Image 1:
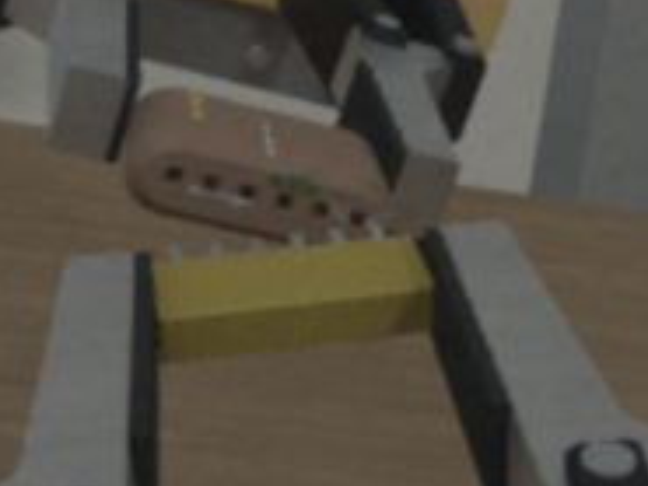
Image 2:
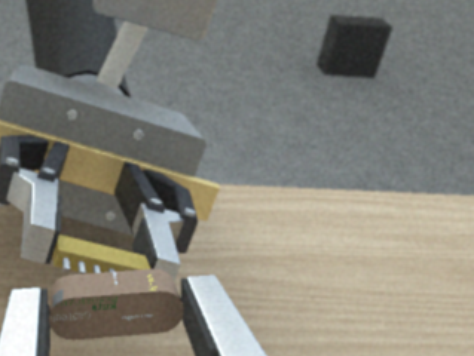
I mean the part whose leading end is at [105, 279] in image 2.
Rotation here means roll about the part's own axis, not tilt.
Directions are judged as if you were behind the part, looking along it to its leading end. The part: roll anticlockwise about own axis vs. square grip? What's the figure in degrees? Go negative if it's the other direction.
0
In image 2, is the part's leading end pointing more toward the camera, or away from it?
Toward
